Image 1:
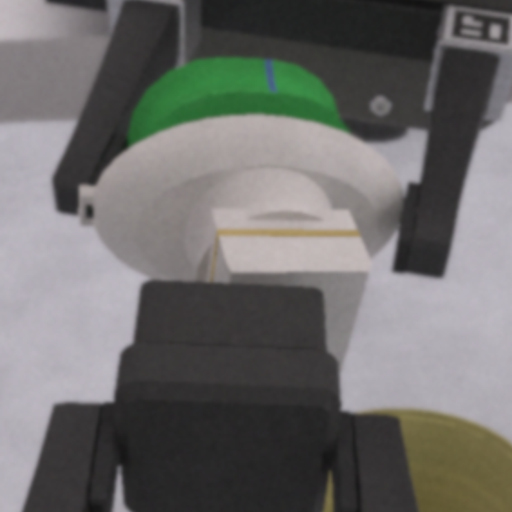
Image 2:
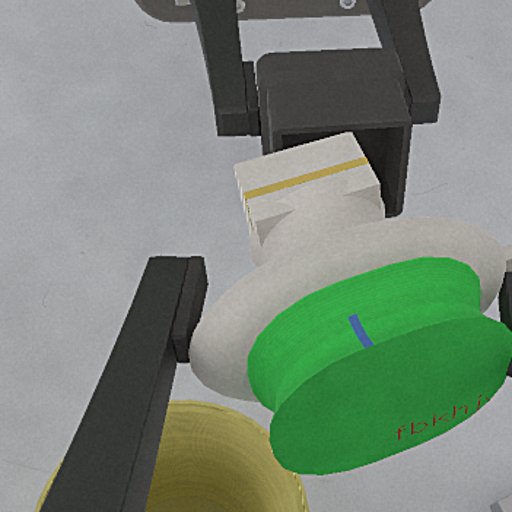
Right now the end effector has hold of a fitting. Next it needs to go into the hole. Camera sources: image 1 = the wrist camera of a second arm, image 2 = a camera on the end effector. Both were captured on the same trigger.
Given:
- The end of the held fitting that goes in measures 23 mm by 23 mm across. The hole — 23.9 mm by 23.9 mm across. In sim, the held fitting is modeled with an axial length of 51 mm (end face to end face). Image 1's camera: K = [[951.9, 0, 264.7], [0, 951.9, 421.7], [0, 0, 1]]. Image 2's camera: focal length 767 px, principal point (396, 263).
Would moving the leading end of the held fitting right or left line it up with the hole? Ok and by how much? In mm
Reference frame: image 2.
9.1 mm right

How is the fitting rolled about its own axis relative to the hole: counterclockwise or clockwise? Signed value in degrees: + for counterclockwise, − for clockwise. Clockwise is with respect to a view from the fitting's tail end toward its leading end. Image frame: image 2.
6

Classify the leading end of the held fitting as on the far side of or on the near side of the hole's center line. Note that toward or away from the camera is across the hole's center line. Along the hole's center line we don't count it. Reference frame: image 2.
Near side

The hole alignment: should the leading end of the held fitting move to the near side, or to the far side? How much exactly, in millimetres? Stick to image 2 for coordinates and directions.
2.8 mm to the far side

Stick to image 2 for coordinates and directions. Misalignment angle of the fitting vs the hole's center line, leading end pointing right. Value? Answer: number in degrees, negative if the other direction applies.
-11

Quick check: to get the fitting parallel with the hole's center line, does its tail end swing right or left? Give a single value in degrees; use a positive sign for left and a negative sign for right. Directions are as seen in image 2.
11

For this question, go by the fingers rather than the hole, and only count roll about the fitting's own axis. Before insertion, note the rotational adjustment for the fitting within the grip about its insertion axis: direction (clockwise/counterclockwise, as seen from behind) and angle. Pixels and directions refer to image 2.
Clockwise, 5°

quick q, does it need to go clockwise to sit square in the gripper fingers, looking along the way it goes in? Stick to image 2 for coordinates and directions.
yes

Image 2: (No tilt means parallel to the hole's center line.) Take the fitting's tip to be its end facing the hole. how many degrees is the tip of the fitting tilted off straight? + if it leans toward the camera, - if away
+3°

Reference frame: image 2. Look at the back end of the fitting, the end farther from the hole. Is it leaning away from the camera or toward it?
Away
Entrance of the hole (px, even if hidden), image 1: (230, 348)
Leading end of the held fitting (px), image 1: (290, 326)
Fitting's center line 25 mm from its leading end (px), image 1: (259, 232)
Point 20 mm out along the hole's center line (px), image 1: (233, 266)
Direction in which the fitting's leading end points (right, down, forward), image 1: [0.20, 0.73, -0.66]
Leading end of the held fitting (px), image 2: (298, 188)
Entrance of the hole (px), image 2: (342, 176)
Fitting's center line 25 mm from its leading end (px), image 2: (341, 282)
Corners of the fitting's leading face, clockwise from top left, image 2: (235, 164), (347, 132), (353, 209), (253, 240)
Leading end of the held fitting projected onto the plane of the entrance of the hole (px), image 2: (296, 174)
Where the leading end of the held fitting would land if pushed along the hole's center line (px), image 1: (290, 343)
